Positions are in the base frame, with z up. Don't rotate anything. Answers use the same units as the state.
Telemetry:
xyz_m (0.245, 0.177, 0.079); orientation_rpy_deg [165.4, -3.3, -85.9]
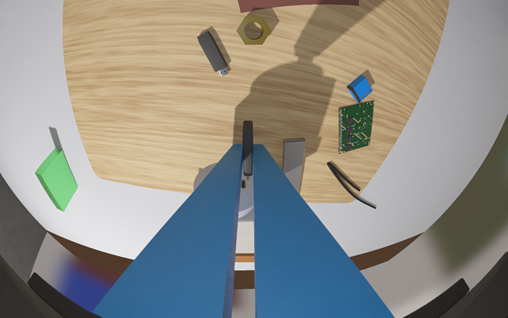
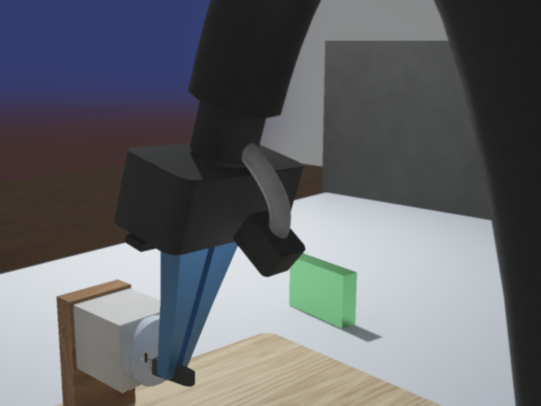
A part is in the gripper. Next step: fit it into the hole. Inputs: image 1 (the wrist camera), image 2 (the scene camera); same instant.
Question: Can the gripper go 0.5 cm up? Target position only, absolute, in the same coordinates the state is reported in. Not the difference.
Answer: (0.245, 0.177, 0.084)
